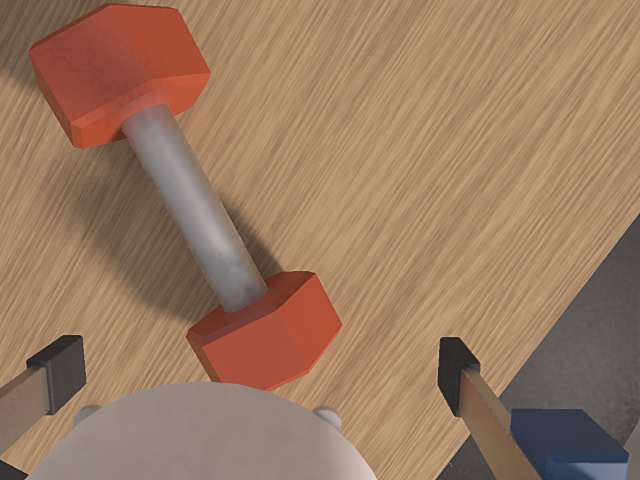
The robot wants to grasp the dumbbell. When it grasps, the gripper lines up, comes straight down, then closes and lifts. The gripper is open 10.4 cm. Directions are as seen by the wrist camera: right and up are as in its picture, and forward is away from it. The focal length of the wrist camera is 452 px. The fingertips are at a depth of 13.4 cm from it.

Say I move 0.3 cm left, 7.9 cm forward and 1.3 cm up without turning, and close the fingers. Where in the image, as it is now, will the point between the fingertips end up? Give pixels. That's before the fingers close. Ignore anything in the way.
[277, 287]

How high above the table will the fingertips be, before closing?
4.4 cm

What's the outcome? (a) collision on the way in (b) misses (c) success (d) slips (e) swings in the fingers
d

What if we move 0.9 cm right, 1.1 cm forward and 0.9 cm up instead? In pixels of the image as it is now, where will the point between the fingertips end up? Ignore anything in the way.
[293, 324]

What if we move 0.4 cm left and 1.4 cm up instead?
[248, 312]

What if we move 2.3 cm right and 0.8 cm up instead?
[341, 333]

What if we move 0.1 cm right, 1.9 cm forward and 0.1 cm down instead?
[273, 349]

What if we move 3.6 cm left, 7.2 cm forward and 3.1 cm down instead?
[204, 386]

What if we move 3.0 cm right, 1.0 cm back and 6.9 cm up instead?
[367, 119]

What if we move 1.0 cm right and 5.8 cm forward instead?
[302, 324]

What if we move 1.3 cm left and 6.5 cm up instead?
[219, 139]
